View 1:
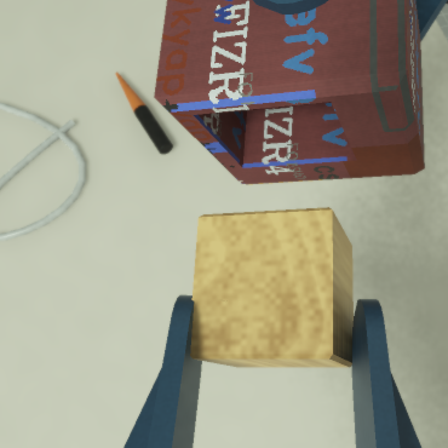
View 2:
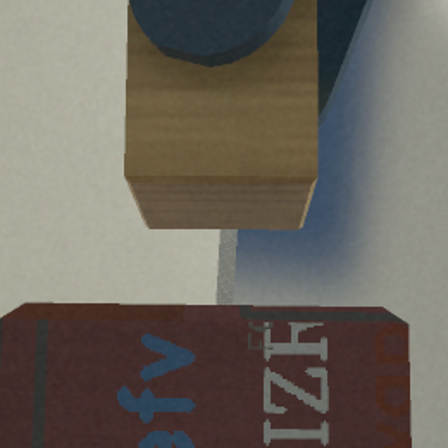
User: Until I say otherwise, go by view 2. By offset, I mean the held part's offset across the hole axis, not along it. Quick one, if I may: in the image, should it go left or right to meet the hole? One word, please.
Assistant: right

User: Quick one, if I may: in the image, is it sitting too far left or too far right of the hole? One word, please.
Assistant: left
